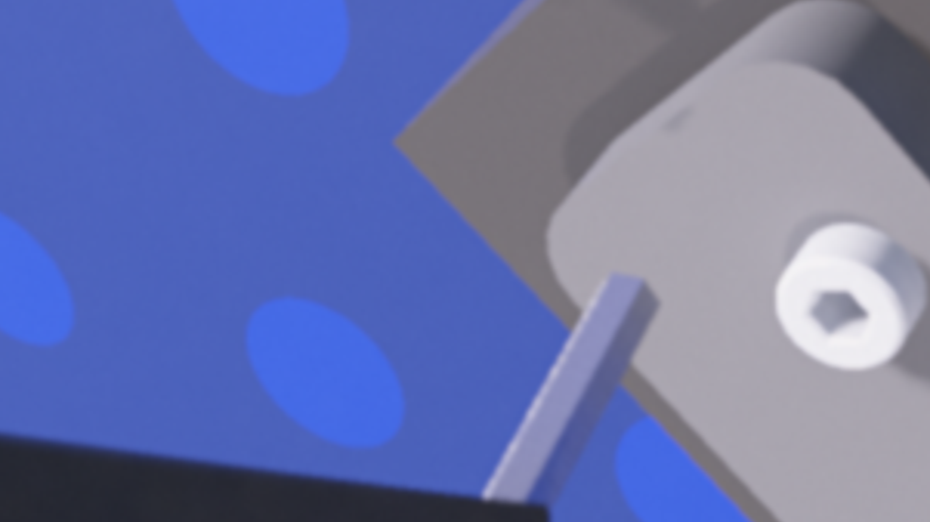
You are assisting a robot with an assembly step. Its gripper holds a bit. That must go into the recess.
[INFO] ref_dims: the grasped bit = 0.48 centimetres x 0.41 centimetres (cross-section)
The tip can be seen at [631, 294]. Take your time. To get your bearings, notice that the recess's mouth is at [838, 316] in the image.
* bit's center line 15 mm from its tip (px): [547, 447]
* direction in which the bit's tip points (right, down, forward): [0.43, -0.77, 0.47]
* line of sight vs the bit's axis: 49 deg
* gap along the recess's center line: 12.1 mm
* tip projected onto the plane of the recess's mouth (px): [704, 197]

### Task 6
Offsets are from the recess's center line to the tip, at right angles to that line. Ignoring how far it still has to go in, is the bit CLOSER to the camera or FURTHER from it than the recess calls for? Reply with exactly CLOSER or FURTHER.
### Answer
CLOSER

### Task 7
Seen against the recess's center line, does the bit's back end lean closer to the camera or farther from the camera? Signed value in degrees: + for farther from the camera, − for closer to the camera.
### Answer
3

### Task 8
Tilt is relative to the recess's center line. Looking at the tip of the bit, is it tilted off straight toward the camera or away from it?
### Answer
Toward

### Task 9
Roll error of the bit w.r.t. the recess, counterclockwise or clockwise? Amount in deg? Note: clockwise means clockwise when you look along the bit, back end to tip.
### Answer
clockwise, 17 deg

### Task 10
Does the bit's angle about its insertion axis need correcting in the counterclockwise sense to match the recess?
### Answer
Yes.

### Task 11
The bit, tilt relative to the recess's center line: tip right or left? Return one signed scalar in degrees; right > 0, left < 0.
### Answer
-7
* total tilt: 7 deg
